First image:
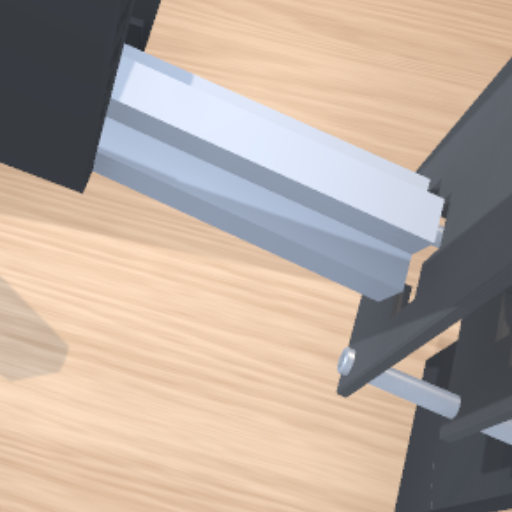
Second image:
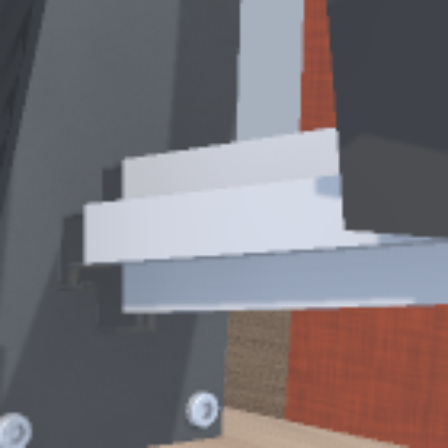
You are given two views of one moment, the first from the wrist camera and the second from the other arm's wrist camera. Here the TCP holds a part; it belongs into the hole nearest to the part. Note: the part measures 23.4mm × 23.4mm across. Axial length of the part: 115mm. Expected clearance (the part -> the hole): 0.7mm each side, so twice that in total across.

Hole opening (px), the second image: (129, 250)
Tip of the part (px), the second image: (145, 236)
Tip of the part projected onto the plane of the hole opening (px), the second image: (133, 234)
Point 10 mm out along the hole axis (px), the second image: (168, 258)
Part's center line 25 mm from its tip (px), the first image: (280, 184)
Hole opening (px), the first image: (416, 248)
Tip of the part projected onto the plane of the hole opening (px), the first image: (420, 246)
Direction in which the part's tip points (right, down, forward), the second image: [-0.55, 0.13, 0.83]
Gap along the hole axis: 3 mm
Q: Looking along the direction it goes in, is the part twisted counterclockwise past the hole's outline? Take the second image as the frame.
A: No.
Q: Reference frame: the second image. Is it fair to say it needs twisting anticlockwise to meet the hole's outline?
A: Yes
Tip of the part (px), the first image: (404, 240)
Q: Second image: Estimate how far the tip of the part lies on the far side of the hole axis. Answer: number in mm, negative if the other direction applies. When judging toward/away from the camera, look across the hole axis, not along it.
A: 0
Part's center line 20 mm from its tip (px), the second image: (232, 229)
